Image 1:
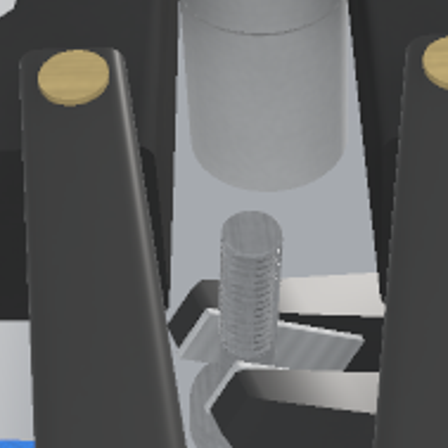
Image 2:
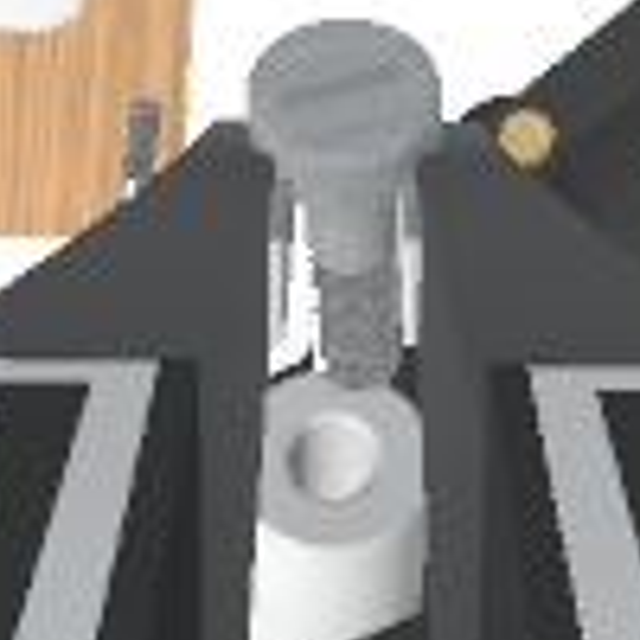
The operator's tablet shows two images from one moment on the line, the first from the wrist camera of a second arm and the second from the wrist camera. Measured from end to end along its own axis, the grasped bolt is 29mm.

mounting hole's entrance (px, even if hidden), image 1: [269, 137]
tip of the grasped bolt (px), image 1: [252, 232]
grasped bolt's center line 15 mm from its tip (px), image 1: [247, 336]
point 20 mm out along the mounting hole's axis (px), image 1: [275, 285]
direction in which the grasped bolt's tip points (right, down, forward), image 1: [0.03, -0.84, -0.54]
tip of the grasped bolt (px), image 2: [357, 358]
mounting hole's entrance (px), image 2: [331, 456]
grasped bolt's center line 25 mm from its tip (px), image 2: [345, 133]
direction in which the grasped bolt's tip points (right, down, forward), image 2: [0.04, 0.62, 0.78]
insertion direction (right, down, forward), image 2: [0.00, 0.58, 0.82]
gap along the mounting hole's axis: 9 mm
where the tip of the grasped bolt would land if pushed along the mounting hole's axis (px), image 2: [356, 421]
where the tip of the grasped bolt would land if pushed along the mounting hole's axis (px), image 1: [248, 159]
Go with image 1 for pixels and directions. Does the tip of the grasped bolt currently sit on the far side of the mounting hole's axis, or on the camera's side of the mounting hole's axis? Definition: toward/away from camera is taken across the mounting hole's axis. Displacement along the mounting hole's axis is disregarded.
camera's side
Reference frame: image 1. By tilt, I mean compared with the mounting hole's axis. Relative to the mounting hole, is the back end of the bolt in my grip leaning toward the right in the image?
No
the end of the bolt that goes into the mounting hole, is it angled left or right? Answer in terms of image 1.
right
